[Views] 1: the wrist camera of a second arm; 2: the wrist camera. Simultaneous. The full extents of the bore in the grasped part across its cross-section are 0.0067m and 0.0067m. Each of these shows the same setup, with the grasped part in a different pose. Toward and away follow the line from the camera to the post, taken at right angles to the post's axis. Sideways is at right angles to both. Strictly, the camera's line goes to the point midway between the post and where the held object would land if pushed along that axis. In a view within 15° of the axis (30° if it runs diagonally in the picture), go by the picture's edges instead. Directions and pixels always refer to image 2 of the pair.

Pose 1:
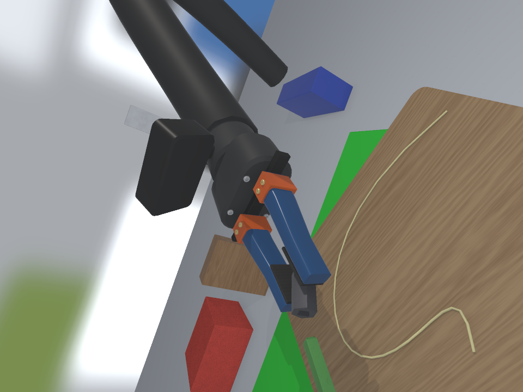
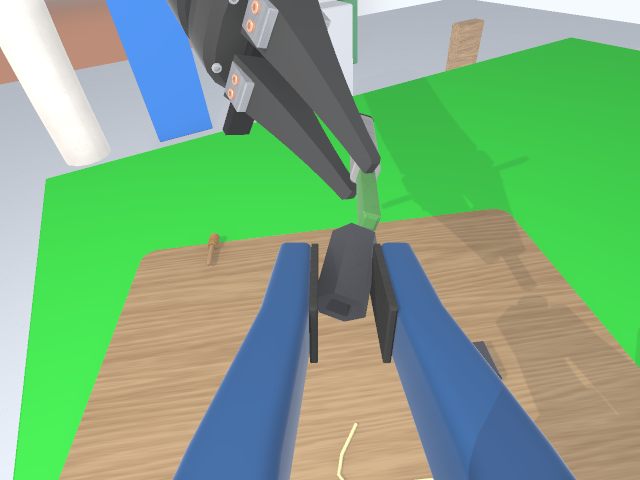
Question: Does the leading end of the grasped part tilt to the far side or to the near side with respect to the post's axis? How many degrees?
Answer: near side, 14 deg
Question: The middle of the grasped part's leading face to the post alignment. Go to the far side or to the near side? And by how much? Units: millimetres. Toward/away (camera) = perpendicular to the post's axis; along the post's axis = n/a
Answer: far side, 2.2 mm

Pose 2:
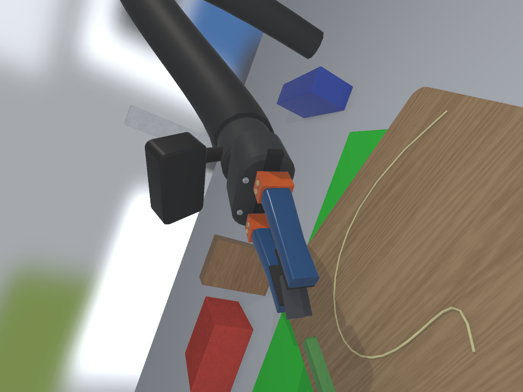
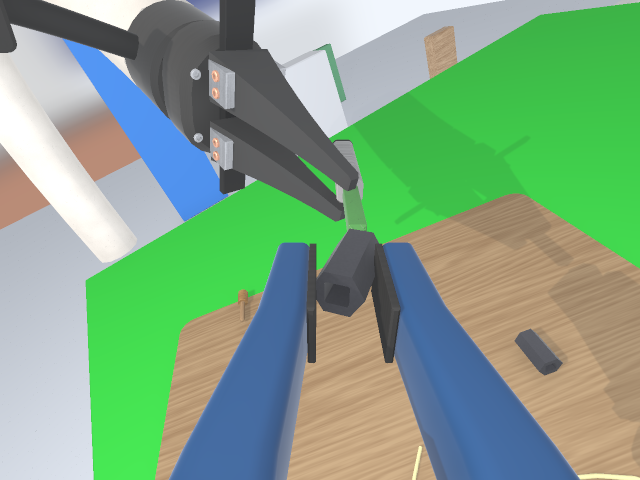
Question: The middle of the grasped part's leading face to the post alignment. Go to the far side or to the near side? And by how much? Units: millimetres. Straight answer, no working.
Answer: far side, 1.6 mm

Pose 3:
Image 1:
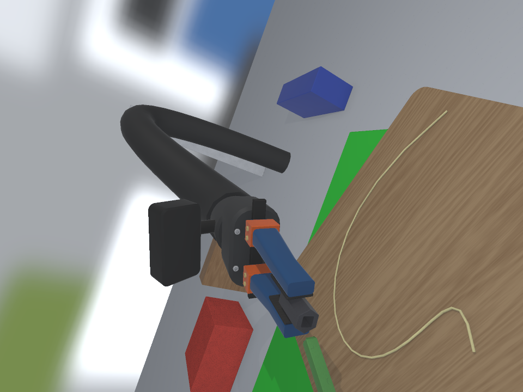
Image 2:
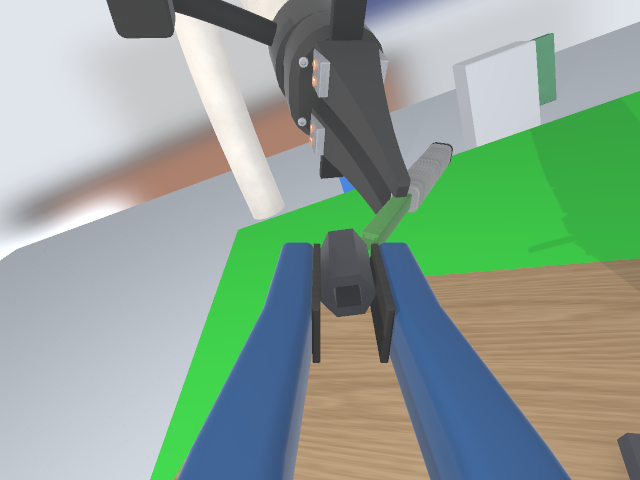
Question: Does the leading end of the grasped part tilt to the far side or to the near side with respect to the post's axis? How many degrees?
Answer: far side, 17 deg

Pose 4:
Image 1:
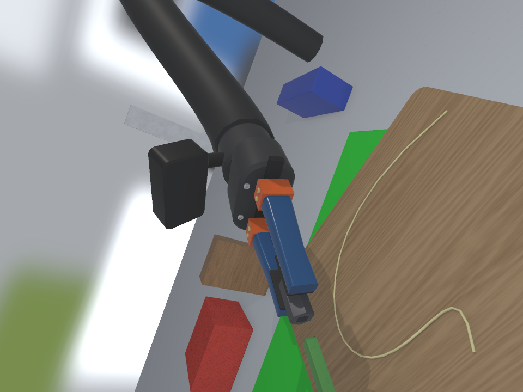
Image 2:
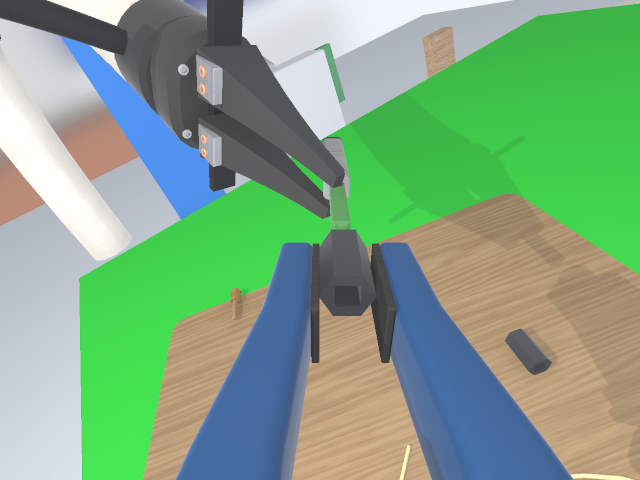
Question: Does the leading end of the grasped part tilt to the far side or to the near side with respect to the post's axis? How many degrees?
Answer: 0 deg
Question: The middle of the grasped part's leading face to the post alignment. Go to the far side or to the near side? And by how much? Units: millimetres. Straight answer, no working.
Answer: 0.0 mm

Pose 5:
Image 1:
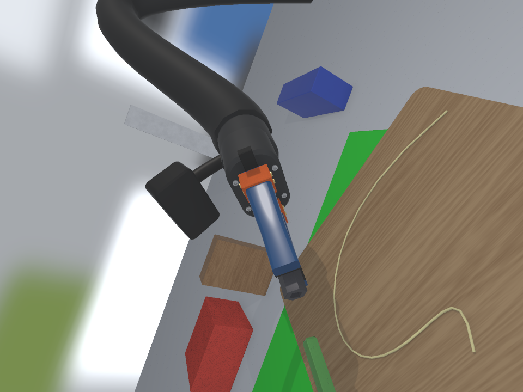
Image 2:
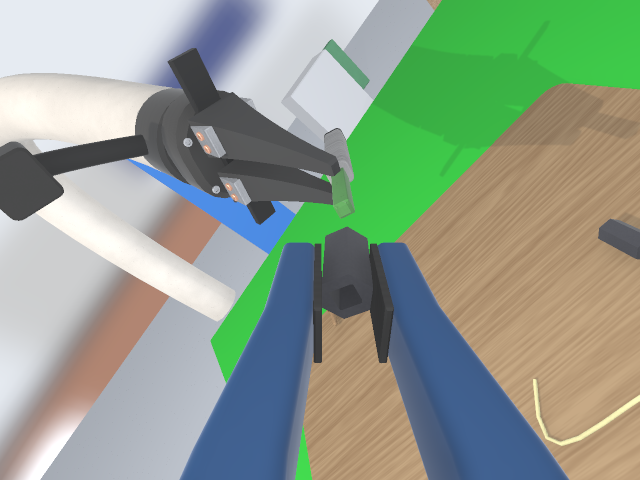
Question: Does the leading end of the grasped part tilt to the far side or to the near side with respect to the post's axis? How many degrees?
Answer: near side, 1 deg
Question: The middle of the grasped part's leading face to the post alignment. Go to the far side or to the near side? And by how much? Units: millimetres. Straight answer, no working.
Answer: near side, 0.8 mm

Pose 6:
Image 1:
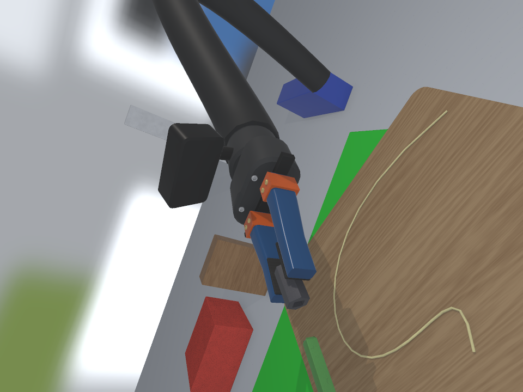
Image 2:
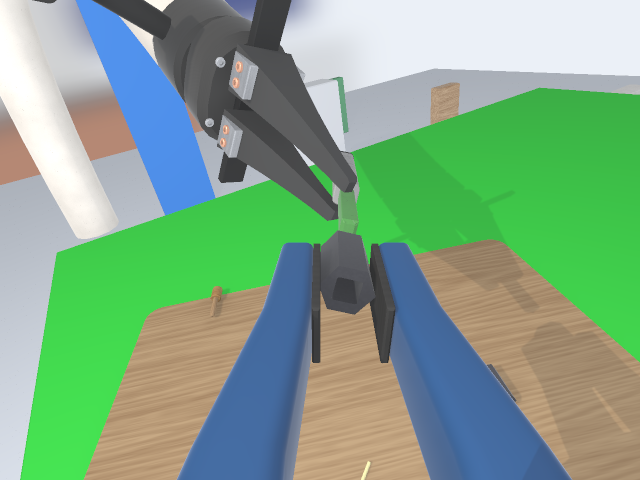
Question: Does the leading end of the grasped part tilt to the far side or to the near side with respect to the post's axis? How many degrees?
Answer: far side, 3 deg
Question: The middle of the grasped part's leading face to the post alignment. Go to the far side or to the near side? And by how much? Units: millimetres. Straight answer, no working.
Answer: far side, 0.8 mm
